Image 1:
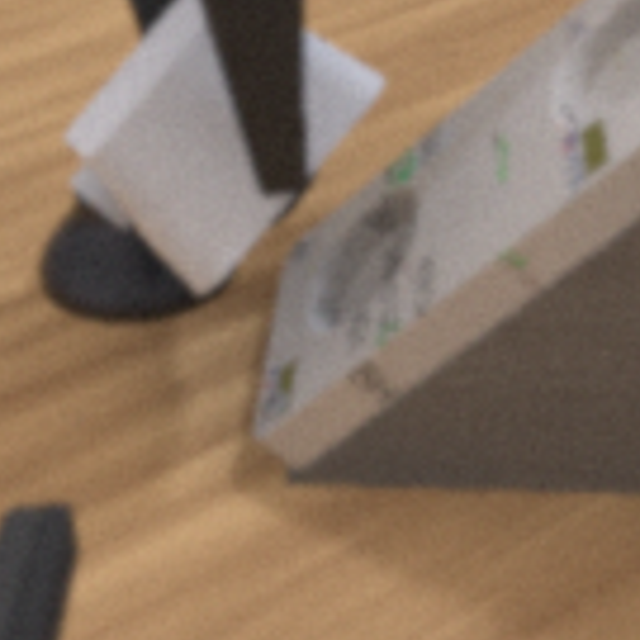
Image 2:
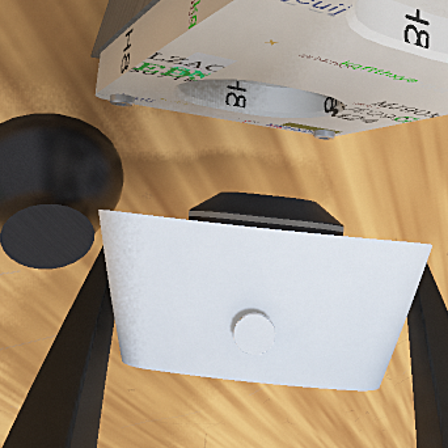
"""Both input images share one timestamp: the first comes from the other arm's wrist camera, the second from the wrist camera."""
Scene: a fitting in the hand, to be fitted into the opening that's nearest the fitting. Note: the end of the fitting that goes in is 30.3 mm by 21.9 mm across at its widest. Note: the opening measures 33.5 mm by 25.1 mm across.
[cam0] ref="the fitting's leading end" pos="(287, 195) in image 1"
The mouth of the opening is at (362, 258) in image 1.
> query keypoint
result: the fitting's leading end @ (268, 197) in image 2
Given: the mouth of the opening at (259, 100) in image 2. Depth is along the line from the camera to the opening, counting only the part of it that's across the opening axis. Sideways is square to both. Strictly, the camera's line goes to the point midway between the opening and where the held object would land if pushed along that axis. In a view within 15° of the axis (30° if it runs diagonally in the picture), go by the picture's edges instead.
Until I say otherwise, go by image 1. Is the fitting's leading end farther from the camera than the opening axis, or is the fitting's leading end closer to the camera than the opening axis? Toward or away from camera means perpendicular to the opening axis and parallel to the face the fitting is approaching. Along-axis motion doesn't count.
Closer

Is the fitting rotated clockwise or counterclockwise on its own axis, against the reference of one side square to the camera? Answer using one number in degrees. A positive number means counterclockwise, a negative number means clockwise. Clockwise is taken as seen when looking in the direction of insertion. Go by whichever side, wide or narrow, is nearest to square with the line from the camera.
+3.6

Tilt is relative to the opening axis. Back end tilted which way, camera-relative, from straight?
Away from the camera.

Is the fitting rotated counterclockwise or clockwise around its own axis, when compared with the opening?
Counterclockwise

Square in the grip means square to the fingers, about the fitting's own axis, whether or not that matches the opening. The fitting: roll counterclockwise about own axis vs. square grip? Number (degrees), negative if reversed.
0.0

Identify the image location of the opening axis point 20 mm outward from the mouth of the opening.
(281, 186)

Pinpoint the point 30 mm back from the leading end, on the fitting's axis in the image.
(155, 77)

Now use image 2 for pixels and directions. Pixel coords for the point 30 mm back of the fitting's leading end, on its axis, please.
(253, 350)

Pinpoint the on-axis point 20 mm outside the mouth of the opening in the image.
(252, 201)

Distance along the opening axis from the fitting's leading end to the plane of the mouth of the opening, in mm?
19 mm

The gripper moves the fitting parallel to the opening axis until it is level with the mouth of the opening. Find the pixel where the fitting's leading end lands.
(275, 102)

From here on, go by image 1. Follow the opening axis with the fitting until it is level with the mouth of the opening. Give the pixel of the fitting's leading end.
(365, 264)

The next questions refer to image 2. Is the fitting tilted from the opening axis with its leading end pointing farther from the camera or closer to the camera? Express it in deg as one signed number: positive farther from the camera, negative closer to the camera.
+0.2
